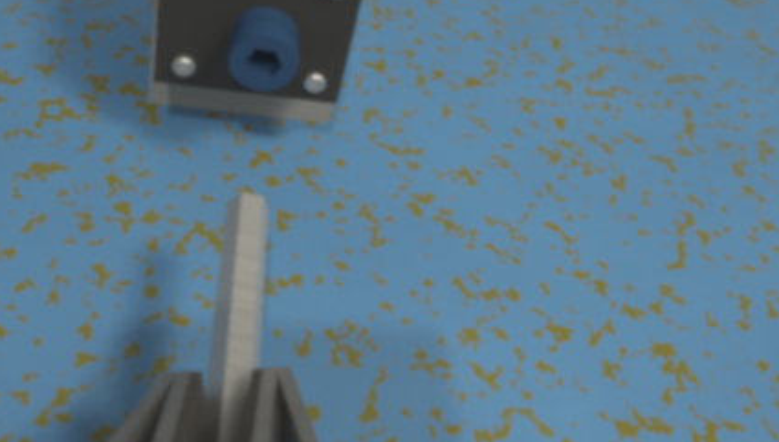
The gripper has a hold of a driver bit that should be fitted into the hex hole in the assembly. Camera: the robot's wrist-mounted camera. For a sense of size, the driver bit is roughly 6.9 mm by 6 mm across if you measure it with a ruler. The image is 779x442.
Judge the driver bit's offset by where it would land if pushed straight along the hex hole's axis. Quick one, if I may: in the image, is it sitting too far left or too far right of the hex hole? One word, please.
left
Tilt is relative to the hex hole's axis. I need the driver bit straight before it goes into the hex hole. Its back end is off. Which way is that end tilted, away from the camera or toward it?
Away from the camera.
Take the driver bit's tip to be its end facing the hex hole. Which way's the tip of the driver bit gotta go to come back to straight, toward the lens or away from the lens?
Away
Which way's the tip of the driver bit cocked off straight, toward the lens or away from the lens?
Toward
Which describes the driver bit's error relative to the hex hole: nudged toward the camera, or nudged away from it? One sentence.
It's nudged away from the camera.
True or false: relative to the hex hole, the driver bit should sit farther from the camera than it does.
False
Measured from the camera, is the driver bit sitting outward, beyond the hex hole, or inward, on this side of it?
Outward
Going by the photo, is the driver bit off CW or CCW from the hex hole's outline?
It's off 9° CW.
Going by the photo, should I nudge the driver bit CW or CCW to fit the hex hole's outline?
Nudge it 9° CCW.
